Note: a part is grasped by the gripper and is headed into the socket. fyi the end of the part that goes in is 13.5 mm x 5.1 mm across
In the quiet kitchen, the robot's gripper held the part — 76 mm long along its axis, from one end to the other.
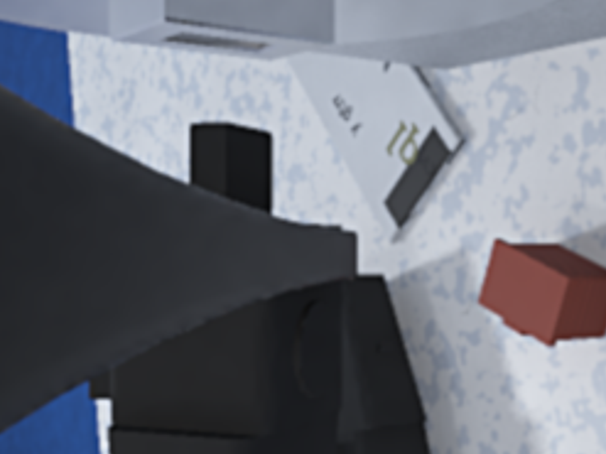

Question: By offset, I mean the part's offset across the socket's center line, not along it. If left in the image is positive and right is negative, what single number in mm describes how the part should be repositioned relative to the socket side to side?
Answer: +1.2 mm
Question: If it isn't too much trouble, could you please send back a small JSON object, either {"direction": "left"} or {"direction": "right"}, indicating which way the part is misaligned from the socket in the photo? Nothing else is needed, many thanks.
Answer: {"direction": "right"}
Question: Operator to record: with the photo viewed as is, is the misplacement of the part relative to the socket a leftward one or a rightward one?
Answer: Rightward
